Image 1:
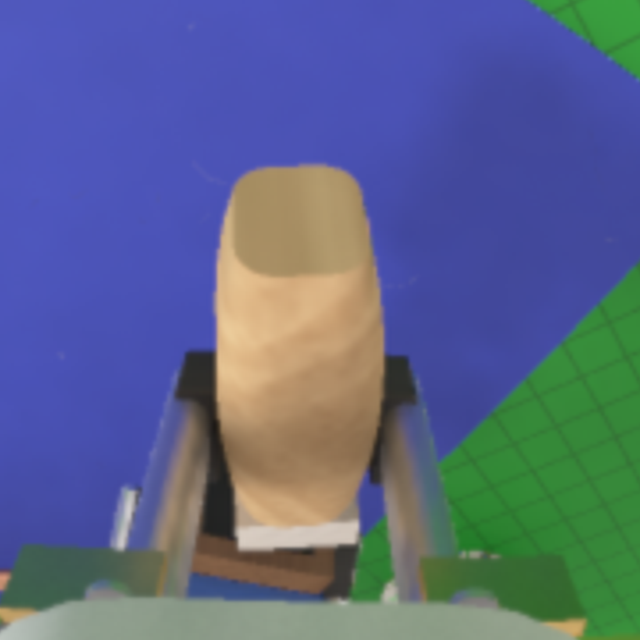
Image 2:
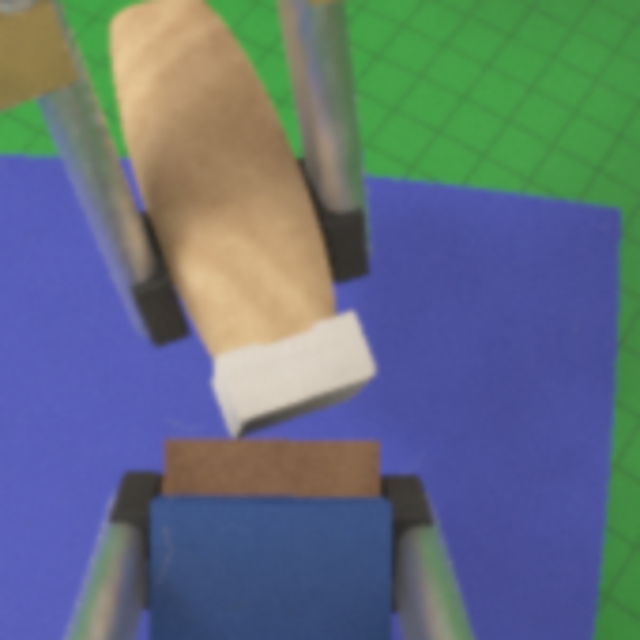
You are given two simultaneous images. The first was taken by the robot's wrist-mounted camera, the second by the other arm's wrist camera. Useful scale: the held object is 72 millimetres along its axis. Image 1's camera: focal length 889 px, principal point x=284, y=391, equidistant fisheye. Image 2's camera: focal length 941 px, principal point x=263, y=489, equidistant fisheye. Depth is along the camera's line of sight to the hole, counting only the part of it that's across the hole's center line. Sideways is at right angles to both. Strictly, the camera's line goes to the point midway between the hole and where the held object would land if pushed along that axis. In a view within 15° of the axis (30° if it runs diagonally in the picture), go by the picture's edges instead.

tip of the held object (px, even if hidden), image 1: x=293, y=498
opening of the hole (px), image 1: x=261, y=493
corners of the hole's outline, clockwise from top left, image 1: x=211, y=435, x=312, y=458, x=312, y=553, x=204, y=532
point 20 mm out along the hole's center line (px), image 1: x=298, y=440
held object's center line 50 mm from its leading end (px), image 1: x=297, y=329
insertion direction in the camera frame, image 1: [-0.35, 0.56, 0.75]
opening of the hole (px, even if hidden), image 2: x=272, y=452
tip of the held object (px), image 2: x=300, y=409
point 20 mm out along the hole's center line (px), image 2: x=273, y=330
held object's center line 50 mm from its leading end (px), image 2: x=197, y=133
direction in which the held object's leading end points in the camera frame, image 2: [0.34, 0.94, -0.05]
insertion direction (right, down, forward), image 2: [-0.01, 1.00, -0.08]
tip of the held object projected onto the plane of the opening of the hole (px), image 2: x=300, y=449
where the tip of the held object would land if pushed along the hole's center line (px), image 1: x=282, y=514

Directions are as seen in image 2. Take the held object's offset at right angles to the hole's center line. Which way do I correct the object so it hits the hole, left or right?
left

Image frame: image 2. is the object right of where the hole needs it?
yes

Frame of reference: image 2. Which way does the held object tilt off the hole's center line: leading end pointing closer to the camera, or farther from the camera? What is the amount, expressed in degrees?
farther, 2.0 degrees

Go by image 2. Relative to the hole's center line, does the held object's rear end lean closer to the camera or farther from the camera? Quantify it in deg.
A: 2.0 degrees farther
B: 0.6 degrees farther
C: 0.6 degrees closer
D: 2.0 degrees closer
D

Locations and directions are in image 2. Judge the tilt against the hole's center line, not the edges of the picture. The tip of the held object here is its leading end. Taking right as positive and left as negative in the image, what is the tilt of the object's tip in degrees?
20.4°

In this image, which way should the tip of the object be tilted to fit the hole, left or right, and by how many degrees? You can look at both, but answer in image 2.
Left, 20.4 degrees

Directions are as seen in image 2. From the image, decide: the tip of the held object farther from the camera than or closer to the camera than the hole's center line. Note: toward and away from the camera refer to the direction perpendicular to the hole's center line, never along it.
closer

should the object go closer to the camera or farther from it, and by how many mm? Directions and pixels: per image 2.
farther from the camera, 3.5 mm

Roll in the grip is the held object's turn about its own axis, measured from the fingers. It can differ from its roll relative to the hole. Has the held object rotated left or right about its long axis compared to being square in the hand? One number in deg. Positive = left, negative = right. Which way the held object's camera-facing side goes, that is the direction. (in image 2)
-4.7

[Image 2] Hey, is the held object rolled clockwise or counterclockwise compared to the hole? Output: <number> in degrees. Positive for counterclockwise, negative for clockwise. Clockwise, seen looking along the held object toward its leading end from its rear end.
+4.7
